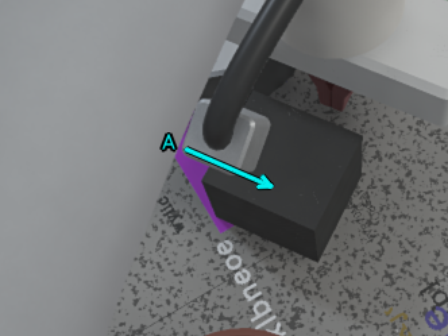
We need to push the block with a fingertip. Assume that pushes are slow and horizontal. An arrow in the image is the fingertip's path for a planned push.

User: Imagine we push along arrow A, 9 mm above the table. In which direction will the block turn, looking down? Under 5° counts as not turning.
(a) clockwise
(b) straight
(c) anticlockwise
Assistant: b
